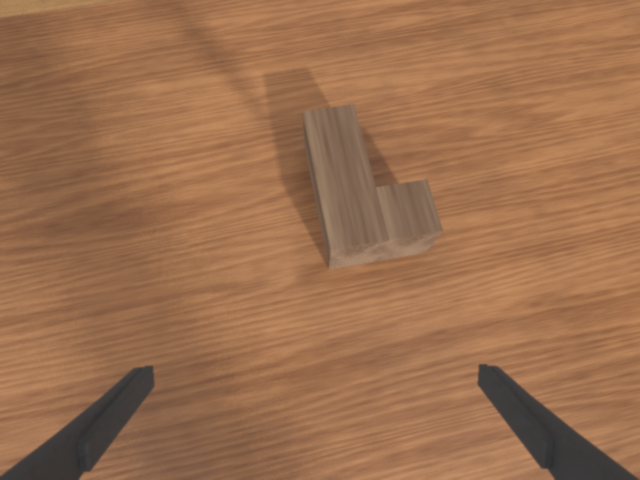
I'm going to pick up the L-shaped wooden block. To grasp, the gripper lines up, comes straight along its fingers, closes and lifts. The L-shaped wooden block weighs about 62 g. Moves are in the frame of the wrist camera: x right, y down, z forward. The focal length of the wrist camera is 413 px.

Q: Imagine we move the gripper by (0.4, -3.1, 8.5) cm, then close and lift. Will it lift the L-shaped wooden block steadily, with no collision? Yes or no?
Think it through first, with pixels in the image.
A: Open fingertips: (231, 255) and (419, 255)
Their height above the table: 2.6 cm
Way in: clear.
The fingers overlap it by 0.4 cm from their tips.
They only catch its edge, so the first finger pushes it aside.
Answer: No

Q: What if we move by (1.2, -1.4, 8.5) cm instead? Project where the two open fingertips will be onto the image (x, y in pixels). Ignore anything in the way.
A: (248, 290) and (436, 290)

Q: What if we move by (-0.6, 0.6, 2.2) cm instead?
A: (163, 372) and (435, 371)

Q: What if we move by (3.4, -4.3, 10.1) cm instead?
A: (294, 231) and (468, 231)

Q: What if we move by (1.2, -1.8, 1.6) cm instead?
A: (210, 304) and (496, 303)

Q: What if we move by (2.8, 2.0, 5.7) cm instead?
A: (274, 378) and (492, 377)

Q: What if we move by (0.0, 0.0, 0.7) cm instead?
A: (163, 368) and (469, 366)
